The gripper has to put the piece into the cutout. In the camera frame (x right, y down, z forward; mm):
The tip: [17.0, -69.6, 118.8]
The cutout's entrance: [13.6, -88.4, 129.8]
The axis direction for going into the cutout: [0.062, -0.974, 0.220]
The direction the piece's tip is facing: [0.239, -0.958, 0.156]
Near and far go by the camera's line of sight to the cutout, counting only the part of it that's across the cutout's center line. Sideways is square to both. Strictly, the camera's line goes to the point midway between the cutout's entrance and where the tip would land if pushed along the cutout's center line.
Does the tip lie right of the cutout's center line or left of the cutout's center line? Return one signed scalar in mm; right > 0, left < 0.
+5.2
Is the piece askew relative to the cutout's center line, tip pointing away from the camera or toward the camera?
Toward
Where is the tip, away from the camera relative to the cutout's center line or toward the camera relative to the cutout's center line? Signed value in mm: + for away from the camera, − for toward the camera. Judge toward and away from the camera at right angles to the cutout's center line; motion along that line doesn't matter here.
-6.1
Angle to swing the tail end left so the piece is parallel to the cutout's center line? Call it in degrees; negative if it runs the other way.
-11
